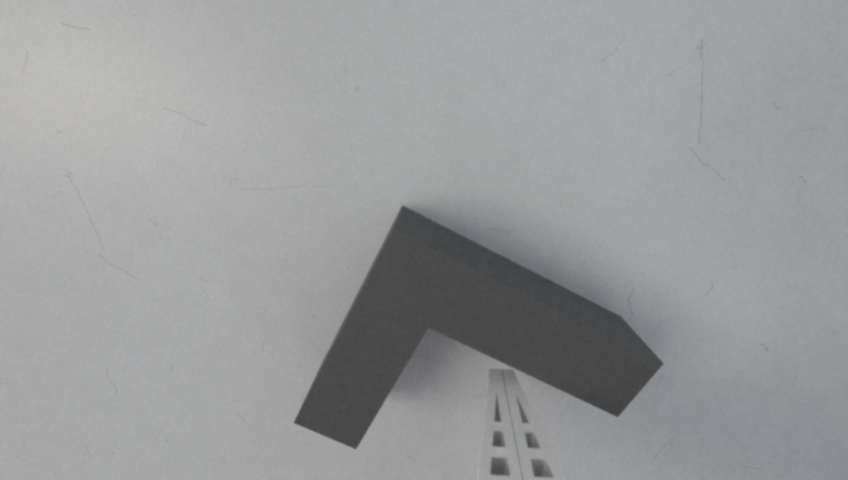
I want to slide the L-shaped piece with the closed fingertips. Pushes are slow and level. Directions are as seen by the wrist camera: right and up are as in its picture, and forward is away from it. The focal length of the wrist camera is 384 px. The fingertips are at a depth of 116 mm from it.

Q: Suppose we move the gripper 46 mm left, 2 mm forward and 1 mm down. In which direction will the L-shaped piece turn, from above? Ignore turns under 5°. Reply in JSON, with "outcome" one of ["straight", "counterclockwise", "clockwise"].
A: {"outcome": "clockwise"}
